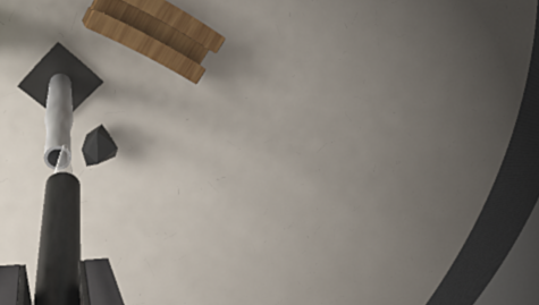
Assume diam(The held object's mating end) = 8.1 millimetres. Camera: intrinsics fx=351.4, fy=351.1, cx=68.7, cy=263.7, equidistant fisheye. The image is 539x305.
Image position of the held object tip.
[65, 145]

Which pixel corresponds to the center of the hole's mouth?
[57, 158]

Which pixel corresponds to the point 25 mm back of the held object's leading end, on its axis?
[63, 184]

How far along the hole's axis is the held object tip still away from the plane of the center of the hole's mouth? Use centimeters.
0.4 cm

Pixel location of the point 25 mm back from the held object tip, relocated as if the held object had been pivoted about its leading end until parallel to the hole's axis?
[65, 177]

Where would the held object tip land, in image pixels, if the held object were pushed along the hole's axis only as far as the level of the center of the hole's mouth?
[65, 141]

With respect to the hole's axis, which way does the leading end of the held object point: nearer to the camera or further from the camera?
nearer

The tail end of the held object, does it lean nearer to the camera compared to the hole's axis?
no

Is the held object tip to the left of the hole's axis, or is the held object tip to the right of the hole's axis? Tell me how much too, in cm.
0.3 cm right

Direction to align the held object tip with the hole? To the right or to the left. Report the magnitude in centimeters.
0.3 cm left

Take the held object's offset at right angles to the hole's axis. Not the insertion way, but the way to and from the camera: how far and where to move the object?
8 mm farther from the camera

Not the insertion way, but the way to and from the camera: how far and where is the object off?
8 mm too close to the camera

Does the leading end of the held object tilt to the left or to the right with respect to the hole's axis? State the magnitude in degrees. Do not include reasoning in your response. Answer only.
2° right

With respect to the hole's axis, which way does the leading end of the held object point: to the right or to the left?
right

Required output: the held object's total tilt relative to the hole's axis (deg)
6
